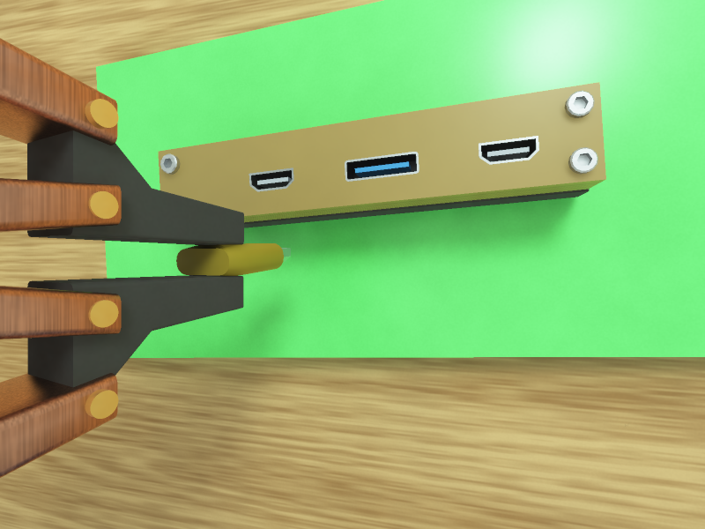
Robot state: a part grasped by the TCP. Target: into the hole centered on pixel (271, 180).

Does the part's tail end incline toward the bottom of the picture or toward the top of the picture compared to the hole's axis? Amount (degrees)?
down, 4°

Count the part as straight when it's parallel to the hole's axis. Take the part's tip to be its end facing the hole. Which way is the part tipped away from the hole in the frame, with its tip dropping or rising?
rising

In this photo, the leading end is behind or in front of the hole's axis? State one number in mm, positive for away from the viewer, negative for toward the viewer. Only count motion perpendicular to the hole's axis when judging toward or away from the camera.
-6.9

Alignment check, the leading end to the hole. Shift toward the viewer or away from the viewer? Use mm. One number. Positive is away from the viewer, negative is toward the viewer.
6.9

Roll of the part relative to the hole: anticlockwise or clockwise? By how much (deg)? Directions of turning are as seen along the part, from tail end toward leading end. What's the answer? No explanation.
clockwise, 3°

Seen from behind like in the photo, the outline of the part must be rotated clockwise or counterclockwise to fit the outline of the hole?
counterclockwise

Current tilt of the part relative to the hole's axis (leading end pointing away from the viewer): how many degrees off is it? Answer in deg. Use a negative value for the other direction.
-1

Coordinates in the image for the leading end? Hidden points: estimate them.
(271, 254)

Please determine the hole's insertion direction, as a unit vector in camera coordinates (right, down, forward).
[0.25, 0.00, 0.97]

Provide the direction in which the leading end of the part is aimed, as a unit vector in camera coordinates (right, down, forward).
[0.28, -0.07, 0.96]

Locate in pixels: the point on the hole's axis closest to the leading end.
(269, 179)

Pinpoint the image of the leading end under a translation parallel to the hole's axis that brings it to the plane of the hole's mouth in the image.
(273, 254)
